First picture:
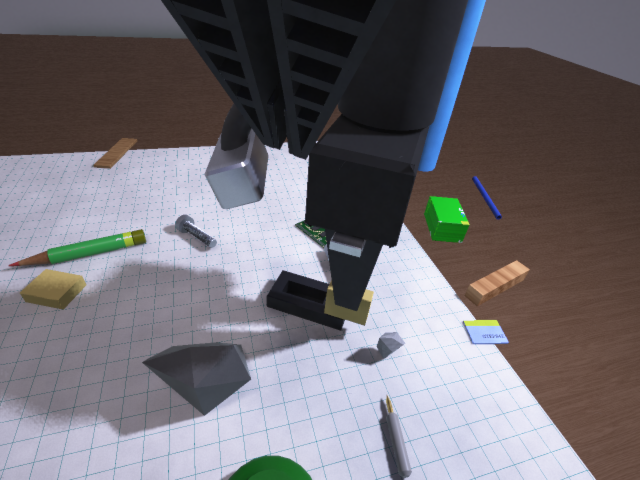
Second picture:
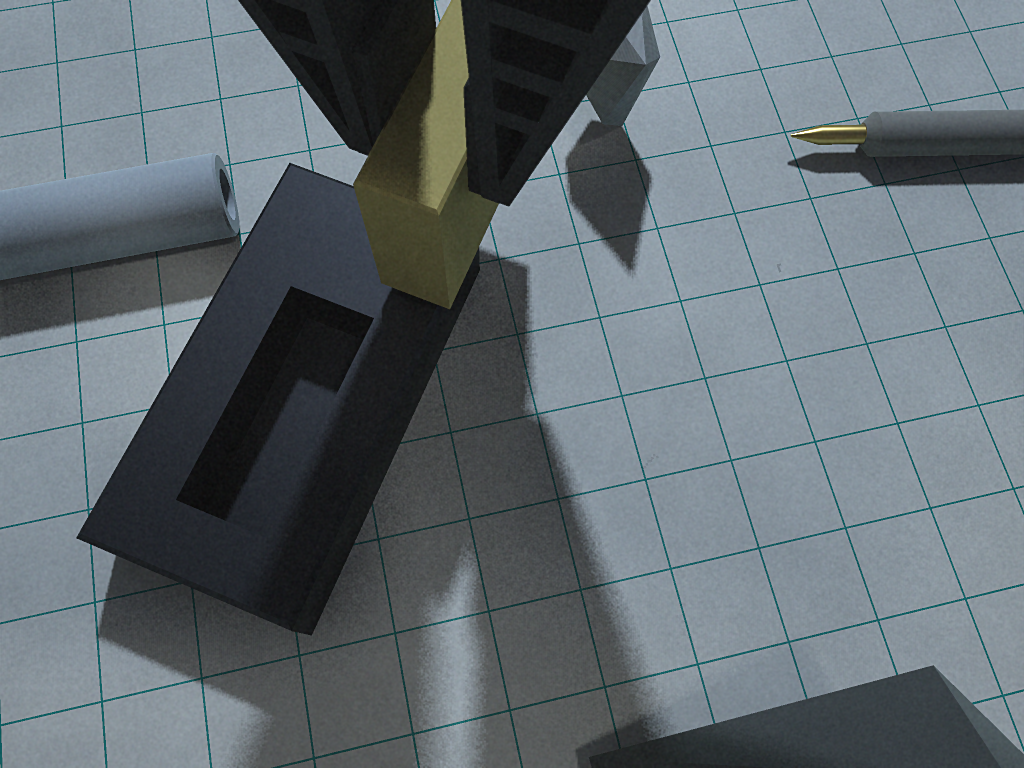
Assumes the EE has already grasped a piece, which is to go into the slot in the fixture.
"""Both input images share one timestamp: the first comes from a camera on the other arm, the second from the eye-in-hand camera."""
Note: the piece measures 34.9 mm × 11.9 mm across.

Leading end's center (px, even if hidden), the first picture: (346, 314)
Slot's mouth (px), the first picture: (305, 291)
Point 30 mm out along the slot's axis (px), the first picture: (306, 267)
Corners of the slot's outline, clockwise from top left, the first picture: (288, 280), (327, 292), (322, 304), (281, 291)
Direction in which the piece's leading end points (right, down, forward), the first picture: [-0.08, 0.77, 0.63]
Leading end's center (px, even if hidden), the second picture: (458, 208)
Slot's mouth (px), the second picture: (278, 405)
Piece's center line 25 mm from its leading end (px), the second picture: (451, 114)
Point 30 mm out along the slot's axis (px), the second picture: (220, 331)
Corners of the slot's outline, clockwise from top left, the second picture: (290, 285), (374, 318), (265, 537), (175, 499)
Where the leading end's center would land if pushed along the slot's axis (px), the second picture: (459, 216)
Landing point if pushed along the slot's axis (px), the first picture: (345, 316)
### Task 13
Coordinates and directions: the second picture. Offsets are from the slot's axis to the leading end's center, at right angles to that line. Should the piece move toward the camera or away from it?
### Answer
toward
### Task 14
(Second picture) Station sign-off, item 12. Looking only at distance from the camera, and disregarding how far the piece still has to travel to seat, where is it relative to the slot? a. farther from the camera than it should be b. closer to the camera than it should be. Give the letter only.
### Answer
a
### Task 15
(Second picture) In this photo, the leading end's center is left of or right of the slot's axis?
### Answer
Right
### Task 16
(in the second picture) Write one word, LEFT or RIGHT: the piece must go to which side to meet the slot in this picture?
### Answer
LEFT
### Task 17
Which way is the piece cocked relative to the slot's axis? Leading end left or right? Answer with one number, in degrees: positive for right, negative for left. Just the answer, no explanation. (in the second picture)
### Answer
0
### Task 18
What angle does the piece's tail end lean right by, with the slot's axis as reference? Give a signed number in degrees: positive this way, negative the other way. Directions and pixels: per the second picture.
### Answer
0
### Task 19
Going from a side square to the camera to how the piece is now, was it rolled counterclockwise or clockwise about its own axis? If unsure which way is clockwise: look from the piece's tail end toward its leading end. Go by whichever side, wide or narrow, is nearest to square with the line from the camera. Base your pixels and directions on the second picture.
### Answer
Clockwise
